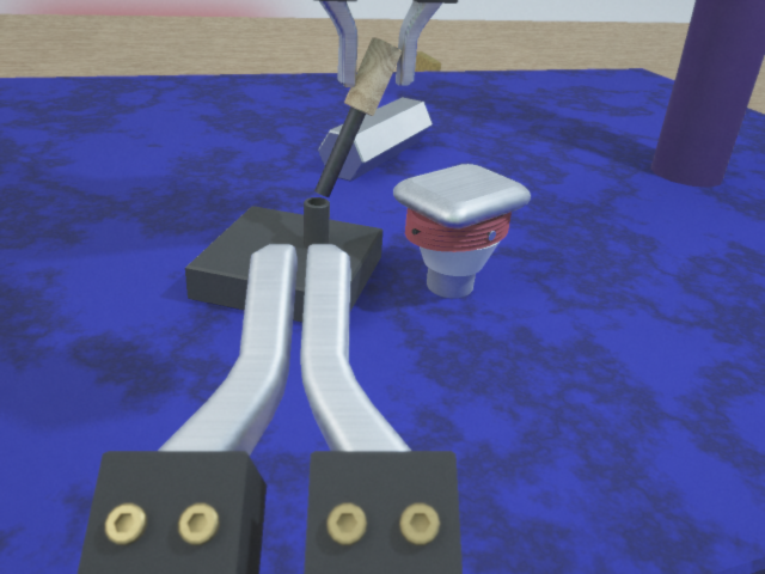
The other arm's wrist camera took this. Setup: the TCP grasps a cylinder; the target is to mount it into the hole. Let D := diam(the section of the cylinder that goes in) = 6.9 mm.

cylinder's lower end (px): (321, 194)
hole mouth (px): (316, 201)
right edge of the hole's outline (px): (326, 202)
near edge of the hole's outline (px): (316, 205)
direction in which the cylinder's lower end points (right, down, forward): [-0.42, 0.88, 0.22]
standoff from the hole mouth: 1.7 mm
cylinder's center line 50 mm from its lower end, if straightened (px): (324, 72)
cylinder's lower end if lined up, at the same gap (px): (317, 198)
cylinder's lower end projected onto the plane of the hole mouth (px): (321, 197)

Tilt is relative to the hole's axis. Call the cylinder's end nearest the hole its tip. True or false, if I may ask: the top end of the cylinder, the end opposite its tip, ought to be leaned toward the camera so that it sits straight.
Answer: True

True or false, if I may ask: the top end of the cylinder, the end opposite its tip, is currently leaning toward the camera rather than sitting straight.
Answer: False

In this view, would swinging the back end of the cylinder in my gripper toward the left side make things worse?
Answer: No

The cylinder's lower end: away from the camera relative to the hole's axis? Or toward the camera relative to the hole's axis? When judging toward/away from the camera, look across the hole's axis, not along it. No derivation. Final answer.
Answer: away

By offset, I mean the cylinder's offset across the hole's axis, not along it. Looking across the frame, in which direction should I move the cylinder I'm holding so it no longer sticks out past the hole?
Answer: To the left.

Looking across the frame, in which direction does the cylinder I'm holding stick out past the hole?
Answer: To the right.
